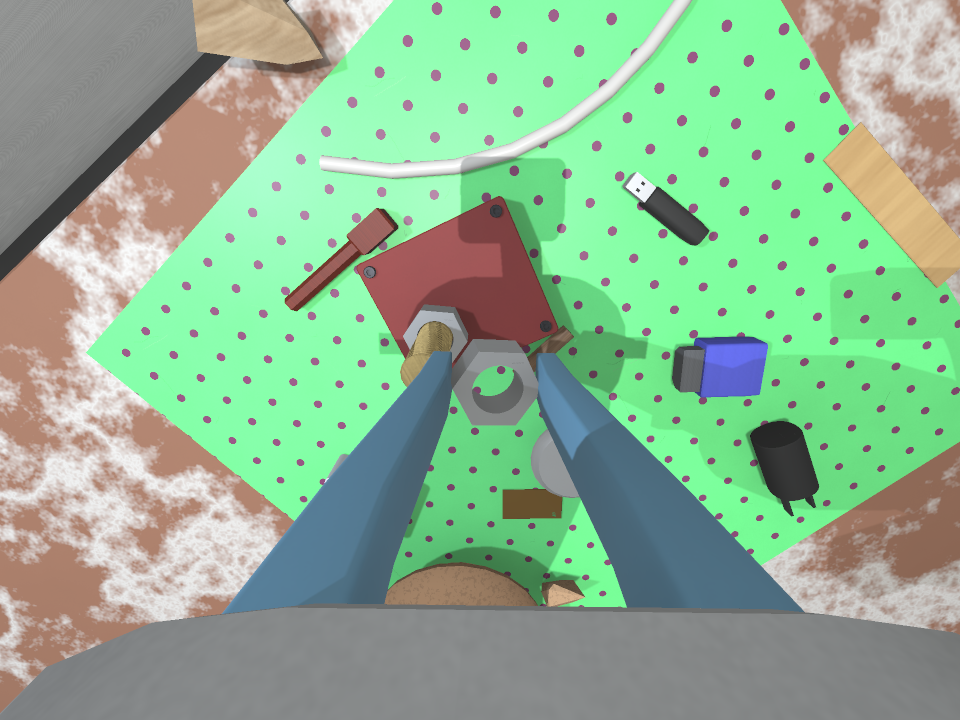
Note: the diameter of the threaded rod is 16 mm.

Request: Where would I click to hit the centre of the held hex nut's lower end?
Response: (490, 374)

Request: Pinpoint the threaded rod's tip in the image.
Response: (421, 374)

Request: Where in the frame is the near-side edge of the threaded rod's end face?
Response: (424, 355)

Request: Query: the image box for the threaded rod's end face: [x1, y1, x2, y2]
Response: [401, 355, 442, 393]

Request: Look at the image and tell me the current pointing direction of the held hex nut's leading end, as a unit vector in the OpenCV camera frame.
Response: [-0.16, -0.33, 0.93]

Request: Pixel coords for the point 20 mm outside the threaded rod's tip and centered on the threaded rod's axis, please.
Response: (413, 397)

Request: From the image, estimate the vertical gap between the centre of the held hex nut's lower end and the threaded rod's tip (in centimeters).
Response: 0.24 cm

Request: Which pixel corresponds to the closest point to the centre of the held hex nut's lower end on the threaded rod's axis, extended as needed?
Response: (421, 377)

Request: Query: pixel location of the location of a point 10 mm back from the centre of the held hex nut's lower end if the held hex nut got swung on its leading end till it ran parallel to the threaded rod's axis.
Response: (491, 384)

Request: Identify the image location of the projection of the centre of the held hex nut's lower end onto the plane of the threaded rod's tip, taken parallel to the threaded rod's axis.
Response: (490, 371)

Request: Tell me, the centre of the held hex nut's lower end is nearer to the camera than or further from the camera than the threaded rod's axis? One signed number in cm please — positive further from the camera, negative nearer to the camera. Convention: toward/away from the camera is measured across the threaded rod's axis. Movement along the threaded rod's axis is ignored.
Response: -0.52

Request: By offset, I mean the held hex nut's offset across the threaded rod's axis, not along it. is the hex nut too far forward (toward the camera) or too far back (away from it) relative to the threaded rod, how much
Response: too far forward, 5.2 mm

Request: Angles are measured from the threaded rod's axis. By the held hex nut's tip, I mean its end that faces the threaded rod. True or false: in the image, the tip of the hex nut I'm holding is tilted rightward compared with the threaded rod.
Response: False

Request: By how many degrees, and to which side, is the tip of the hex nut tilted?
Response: 9° to the left

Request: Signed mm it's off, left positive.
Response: -24.0 mm

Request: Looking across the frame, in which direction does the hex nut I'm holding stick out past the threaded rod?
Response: To the right.
